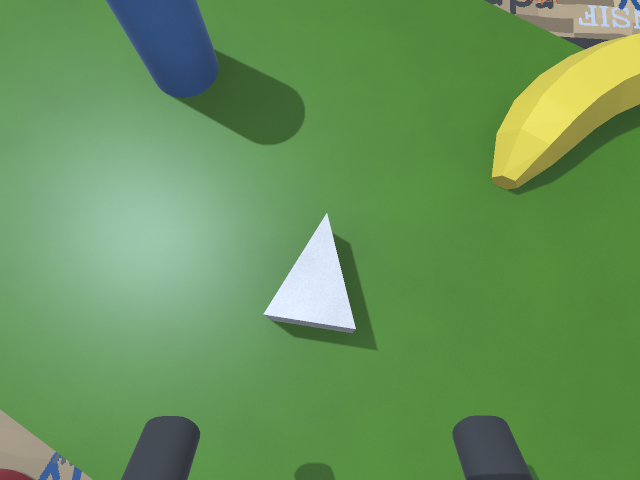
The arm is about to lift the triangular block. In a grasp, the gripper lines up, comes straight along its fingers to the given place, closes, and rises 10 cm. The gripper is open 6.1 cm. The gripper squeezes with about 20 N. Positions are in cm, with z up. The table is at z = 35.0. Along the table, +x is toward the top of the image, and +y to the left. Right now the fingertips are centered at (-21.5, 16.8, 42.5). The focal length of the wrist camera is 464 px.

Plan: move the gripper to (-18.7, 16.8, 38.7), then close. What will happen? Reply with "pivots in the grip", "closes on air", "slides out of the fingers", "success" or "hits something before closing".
closes on air
